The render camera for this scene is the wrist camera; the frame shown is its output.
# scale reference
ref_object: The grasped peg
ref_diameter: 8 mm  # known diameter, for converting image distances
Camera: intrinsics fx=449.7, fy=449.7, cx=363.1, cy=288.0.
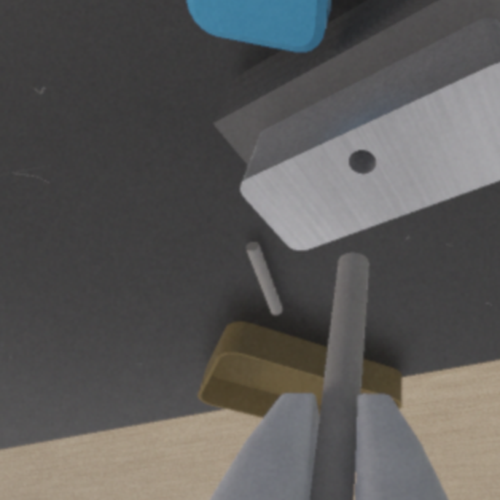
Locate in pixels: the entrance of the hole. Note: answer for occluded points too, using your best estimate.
(362, 162)

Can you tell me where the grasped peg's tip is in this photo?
(353, 263)

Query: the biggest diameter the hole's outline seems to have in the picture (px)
28

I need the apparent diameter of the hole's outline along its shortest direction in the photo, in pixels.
24

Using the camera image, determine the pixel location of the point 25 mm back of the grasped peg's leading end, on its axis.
(346, 346)

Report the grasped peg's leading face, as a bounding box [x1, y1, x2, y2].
[338, 252, 369, 272]

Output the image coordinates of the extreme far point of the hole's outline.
(361, 173)

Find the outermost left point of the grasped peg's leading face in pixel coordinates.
(338, 261)

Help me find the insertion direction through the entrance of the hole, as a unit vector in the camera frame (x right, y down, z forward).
[0.06, -0.77, 0.64]

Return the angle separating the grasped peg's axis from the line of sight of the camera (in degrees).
48.7

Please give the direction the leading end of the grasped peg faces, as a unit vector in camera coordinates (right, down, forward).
[0.06, -0.78, 0.62]

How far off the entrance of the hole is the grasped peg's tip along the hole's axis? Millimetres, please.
43 mm

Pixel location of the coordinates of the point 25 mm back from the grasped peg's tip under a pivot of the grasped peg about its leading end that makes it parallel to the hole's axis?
(346, 344)

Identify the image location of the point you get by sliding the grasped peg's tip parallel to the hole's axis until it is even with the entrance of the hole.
(363, 165)

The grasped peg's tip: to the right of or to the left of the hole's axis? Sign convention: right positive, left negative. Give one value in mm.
0

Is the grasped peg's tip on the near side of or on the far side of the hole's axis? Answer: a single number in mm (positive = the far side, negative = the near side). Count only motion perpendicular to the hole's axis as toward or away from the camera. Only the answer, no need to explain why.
1

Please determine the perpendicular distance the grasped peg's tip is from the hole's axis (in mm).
1
